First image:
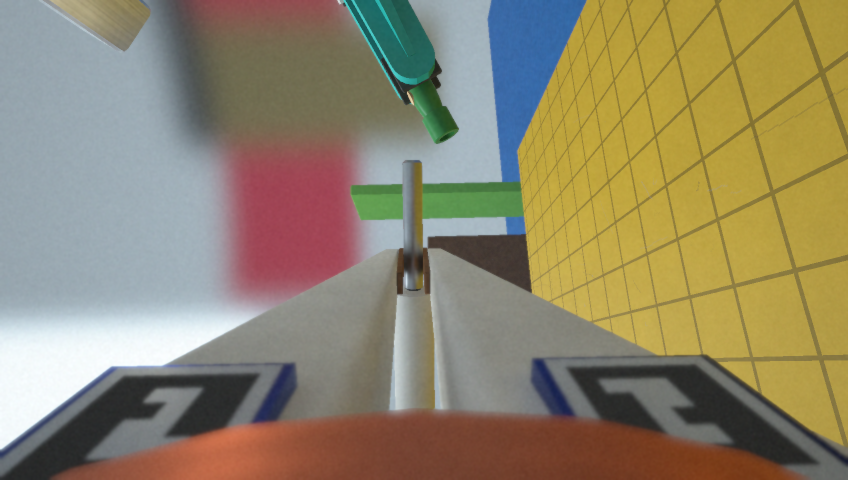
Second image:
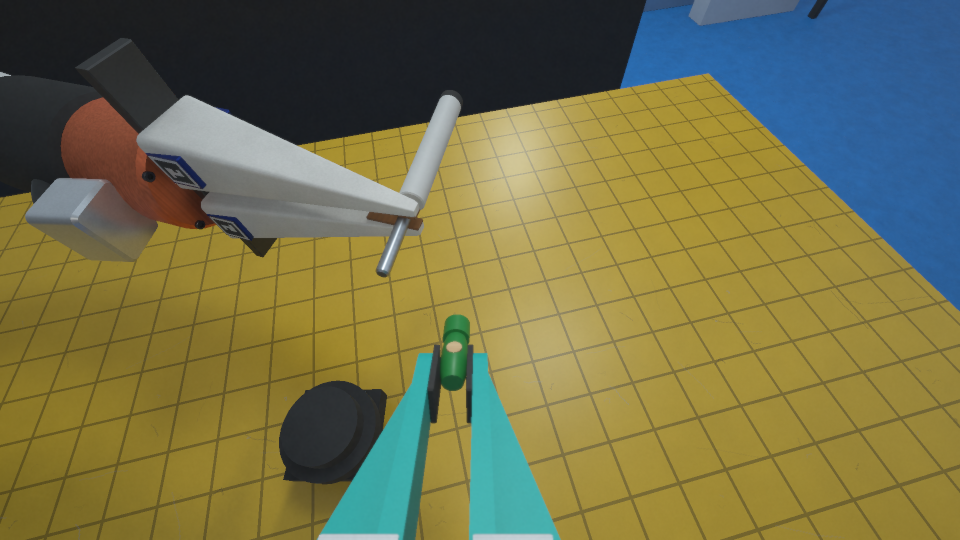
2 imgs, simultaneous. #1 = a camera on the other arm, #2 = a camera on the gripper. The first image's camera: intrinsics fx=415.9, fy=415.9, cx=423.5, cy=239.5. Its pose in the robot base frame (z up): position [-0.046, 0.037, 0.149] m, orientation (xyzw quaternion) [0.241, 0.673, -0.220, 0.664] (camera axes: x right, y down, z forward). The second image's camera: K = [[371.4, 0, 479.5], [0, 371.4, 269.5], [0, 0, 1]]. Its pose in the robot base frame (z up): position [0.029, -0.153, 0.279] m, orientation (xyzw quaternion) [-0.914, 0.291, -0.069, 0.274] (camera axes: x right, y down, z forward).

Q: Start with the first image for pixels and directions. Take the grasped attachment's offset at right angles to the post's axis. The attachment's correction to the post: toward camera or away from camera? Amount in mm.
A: Toward camera, 34 mm.
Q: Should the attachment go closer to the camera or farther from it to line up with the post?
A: Closer
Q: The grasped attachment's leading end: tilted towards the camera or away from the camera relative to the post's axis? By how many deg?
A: 11° towards
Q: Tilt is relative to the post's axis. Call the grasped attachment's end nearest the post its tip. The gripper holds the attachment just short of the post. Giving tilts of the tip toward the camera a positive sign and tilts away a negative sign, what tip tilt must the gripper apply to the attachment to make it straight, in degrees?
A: -11°
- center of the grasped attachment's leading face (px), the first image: (447,136)
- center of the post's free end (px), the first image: (412,160)
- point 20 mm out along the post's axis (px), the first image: (411,91)
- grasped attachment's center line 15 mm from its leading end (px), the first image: (428,102)
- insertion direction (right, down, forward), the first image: [0.01, 0.99, 0.15]
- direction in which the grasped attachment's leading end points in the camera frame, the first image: [0.48, 0.88, -0.06]
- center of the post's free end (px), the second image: (381,274)
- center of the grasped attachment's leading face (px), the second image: (457,324)
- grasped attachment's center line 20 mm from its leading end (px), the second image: (454,357)
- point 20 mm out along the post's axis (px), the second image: (364,317)
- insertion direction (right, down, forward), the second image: [0.20, -0.83, 0.51]
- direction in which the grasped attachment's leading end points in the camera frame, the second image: [0.00, -0.50, 0.86]
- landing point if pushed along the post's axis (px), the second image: (462,302)
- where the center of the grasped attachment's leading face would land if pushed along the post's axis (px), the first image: (447,163)
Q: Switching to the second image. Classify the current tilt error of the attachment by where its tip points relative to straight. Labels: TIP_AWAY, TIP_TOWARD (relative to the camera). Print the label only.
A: TIP_AWAY
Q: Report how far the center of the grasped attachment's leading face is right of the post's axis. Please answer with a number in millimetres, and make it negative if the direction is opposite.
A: 36
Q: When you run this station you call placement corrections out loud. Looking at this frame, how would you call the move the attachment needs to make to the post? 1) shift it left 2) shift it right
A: 1
